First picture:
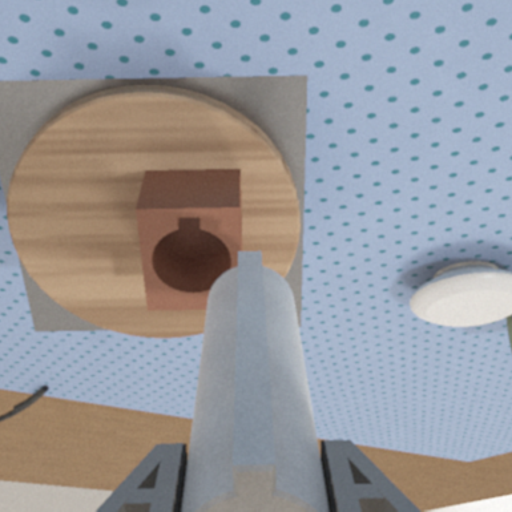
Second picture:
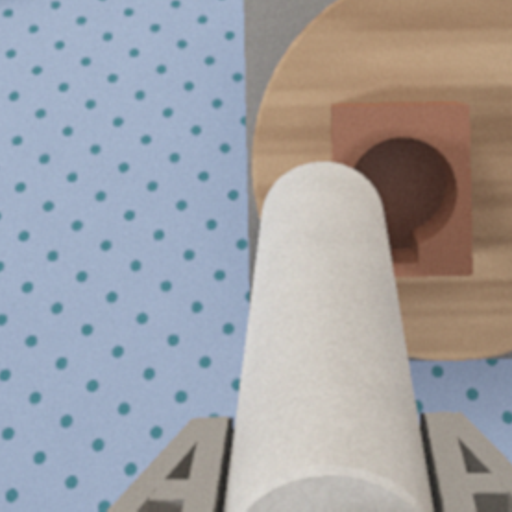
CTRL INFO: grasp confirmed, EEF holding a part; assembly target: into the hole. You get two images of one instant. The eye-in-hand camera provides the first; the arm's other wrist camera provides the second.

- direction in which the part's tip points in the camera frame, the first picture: [-0.01, -0.26, 0.96]
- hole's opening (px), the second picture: (402, 191)
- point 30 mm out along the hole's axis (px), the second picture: (417, 211)
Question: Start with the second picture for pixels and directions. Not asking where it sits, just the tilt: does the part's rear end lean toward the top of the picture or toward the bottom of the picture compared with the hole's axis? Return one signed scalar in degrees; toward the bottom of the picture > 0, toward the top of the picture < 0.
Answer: 15.3
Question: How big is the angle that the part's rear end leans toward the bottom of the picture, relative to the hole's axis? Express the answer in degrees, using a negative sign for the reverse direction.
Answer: 15.3
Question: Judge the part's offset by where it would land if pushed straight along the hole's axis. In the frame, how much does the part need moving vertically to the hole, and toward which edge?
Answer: 2.2 mm, toward the top edge
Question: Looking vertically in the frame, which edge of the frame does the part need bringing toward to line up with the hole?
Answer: The top edge
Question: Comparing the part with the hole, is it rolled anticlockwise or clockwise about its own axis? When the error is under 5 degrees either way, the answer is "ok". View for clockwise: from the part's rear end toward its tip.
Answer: ok
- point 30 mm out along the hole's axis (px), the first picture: (184, 329)
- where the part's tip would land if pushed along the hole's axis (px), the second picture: (321, 201)
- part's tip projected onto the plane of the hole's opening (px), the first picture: (250, 255)
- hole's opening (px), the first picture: (191, 261)
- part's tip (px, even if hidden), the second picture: (322, 217)
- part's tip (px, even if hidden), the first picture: (250, 304)
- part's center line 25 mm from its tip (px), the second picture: (323, 277)
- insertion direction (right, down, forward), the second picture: [-0.01, 0.00, 1.00]
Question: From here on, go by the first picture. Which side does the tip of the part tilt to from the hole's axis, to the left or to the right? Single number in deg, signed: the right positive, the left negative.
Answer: 0.9
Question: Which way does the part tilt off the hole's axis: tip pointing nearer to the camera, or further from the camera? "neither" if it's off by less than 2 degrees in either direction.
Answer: further
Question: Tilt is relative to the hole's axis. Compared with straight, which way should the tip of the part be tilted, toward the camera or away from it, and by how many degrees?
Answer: Toward the camera, 15.2°
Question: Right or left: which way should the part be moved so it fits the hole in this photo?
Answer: left
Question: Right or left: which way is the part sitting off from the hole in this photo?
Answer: right
